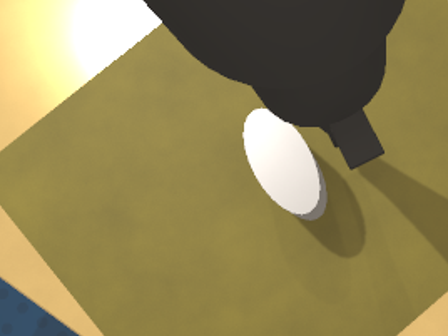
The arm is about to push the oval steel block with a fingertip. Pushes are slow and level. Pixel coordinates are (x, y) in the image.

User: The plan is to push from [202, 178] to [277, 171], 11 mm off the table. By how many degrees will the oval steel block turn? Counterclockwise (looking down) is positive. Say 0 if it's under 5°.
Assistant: 0
